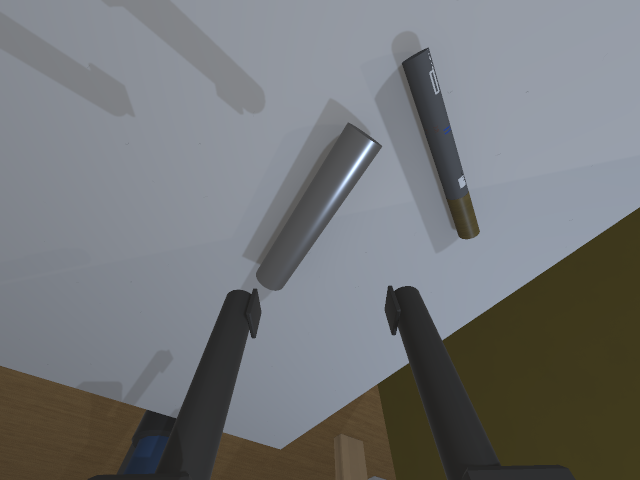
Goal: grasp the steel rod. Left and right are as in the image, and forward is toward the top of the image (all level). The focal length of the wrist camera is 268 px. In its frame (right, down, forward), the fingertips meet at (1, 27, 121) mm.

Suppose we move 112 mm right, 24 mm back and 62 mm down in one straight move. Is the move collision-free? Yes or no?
Yes
